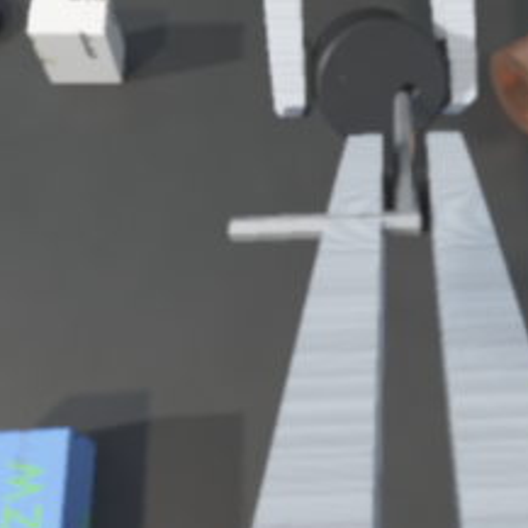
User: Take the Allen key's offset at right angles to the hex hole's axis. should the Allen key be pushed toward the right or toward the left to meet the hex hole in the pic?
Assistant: toward the right
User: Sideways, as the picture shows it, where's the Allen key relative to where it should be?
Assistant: Too far left
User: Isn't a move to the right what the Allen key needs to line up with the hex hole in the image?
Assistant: Yes
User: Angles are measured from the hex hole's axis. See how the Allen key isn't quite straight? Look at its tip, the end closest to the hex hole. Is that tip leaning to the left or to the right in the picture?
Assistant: Right
